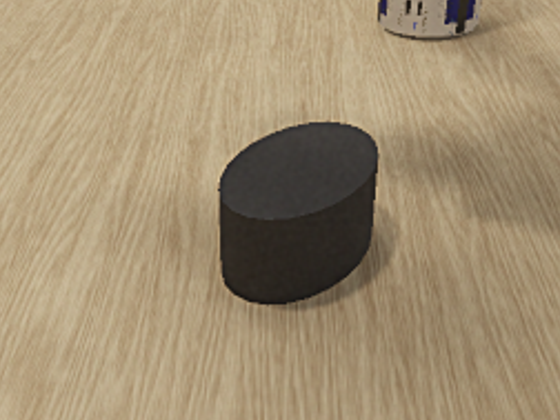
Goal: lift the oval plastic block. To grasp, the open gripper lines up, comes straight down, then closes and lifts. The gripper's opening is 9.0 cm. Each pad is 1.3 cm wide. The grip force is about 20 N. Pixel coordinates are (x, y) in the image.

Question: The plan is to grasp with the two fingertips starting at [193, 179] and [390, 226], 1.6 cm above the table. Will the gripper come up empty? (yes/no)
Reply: no
